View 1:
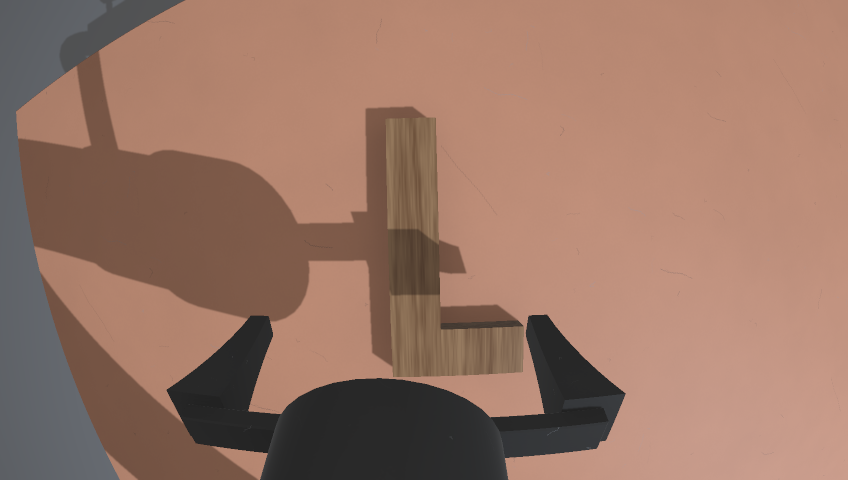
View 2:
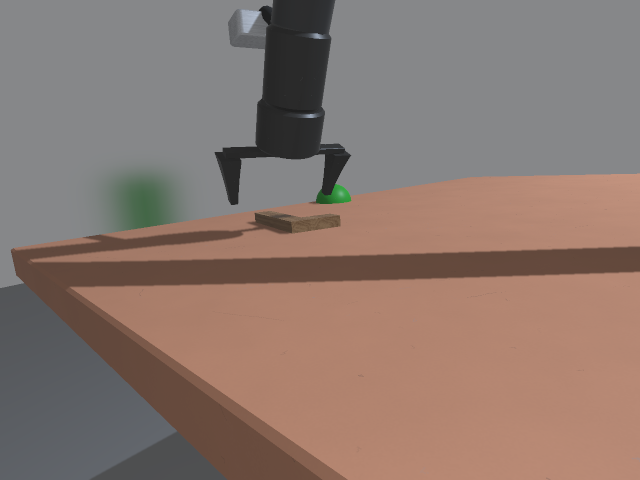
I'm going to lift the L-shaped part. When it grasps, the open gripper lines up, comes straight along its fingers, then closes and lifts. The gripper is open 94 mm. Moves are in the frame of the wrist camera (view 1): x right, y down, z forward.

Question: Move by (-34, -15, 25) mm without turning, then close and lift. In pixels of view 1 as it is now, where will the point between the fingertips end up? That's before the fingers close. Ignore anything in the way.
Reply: (318, 278)

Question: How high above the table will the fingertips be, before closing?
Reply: 7 mm

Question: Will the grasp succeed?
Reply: No.
